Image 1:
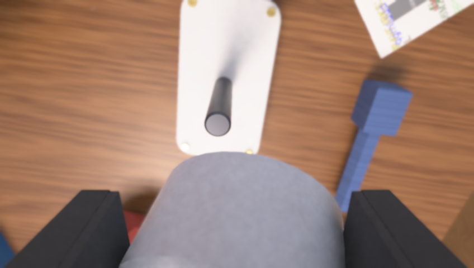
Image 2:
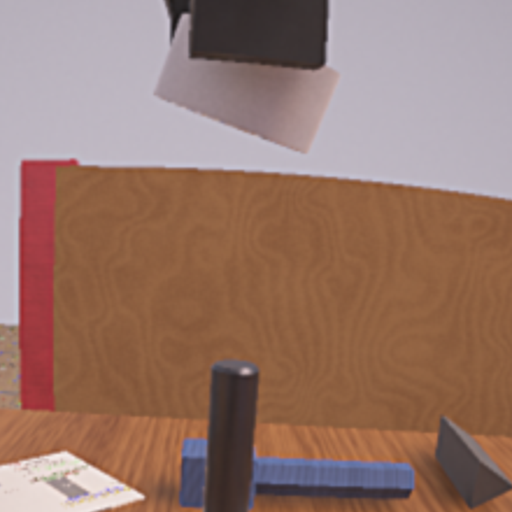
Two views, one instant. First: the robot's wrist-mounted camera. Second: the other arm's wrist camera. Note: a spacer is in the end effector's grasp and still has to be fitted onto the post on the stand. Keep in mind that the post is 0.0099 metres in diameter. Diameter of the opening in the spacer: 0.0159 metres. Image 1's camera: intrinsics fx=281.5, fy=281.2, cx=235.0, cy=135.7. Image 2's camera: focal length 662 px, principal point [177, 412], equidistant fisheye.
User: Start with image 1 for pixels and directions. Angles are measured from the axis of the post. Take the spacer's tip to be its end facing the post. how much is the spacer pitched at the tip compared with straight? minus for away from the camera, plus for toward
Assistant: +18°
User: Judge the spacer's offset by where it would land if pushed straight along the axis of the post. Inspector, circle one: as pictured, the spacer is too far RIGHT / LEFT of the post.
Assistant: Right
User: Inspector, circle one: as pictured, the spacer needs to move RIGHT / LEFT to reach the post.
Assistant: Left
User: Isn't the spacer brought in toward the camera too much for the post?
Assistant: Yes
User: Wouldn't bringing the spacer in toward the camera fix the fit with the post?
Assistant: No
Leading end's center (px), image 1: [248, 214]
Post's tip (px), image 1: [217, 125]
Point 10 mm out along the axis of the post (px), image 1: [215, 137]
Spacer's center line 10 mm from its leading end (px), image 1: [236, 264]
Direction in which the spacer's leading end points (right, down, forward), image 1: [0.24, -0.65, 0.72]
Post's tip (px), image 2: [235, 364]
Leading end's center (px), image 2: [230, 122]
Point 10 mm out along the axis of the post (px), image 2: [238, 314]
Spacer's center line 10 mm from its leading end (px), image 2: [248, 78]
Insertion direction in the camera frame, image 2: [-0.04, 0.96, 0.29]
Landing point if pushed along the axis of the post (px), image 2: [219, 354]
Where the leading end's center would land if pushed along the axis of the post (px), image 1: [242, 120]
